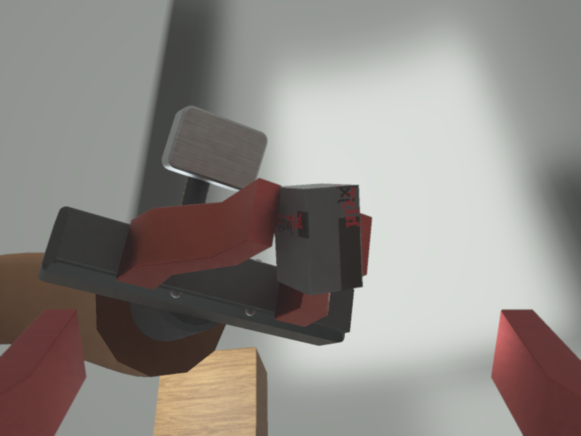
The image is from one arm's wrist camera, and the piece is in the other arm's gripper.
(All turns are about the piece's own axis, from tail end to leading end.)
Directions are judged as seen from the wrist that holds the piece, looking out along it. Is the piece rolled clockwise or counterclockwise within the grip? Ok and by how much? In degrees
21.6° clockwise

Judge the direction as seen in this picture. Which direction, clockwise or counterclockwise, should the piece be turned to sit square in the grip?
clockwise

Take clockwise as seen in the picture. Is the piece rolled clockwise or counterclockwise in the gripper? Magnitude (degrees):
21.6° counterclockwise
